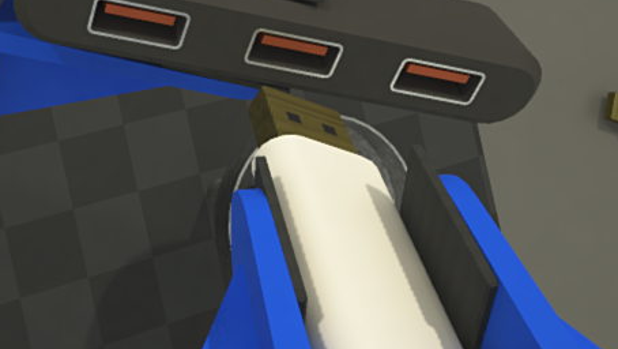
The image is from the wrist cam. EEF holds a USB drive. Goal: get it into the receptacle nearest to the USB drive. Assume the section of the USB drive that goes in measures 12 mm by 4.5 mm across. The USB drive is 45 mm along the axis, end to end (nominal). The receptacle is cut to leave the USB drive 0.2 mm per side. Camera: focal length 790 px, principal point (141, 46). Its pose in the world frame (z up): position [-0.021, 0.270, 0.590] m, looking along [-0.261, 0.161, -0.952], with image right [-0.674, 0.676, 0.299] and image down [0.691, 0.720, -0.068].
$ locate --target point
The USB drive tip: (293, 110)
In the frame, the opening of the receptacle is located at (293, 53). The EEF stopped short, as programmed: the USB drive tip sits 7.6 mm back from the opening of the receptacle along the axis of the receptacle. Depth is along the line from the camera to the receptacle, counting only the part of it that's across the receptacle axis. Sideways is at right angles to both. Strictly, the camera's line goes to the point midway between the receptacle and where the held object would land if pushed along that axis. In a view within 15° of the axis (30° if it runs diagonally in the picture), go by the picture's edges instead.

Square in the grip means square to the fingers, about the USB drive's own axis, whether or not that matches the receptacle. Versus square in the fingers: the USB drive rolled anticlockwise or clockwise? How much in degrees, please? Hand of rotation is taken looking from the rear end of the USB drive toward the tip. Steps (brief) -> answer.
Across its tip, its midline runs from (284, 122) to (301, 97)
Square in the fingers, that would run from (292, 123) to (293, 96)
So it's rolled about 27° clockwise
Answer: clockwise, 27°

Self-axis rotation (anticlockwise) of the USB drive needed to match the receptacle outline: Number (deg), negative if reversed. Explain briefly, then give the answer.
Across its tip, its midline runs from (284, 122) to (301, 97)
Matched to the receptacle, that would run from (287, 123) to (298, 96)
So it's rolled about 9° clockwise
Answer: 9

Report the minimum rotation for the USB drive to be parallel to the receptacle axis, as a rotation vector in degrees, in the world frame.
[0, 0, 0]

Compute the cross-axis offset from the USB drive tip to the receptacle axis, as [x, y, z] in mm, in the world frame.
[-2.8, -1.9, 2.7]

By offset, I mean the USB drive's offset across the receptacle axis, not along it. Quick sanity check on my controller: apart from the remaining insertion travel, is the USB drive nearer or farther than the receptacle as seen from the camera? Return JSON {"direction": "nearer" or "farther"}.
{"direction": "farther"}

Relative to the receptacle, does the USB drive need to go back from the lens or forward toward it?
Forward toward the lens, 3.2 mm.
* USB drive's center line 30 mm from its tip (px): (357, 284)
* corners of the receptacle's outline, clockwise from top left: (257, 30), (341, 47), (328, 76), (246, 60)
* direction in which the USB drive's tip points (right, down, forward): [-0.06, -0.53, 0.85]
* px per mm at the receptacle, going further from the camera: 5.8
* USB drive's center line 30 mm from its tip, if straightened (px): (357, 284)
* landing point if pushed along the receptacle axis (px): (281, 78)
